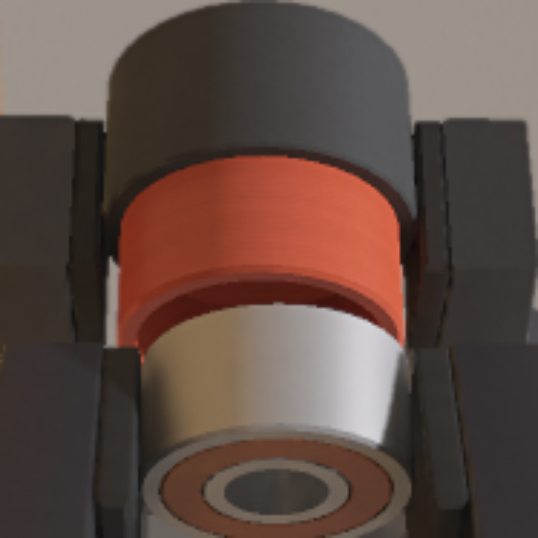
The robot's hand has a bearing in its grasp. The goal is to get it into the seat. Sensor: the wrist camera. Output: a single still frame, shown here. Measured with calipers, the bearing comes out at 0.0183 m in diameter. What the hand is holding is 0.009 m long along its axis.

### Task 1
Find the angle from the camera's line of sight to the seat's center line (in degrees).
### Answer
60 deg
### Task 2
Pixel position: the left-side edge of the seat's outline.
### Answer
(135, 346)
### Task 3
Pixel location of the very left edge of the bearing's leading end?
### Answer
(141, 373)
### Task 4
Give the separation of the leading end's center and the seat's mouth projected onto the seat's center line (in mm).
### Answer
10 mm
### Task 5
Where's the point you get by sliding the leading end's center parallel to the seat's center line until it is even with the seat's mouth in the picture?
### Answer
(273, 252)
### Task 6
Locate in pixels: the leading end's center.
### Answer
(275, 372)
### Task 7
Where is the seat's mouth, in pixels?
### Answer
(260, 345)
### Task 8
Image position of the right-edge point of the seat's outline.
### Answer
(385, 344)
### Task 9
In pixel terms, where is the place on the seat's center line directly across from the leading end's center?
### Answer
(261, 460)
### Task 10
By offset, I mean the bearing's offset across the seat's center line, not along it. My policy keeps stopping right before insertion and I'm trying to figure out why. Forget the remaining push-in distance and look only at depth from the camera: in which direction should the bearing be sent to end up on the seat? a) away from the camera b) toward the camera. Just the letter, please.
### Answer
a
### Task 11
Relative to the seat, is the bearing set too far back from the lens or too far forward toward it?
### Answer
Too far forward toward the lens, 13 mm.
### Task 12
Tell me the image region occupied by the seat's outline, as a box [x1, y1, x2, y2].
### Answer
[136, 280, 384, 404]
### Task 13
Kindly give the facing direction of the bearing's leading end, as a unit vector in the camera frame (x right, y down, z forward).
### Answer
[0.00, -0.80, 0.60]
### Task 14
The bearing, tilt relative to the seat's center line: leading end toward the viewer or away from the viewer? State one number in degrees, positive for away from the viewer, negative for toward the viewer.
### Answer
0
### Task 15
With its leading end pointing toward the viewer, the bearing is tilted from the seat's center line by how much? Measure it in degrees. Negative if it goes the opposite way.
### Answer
0
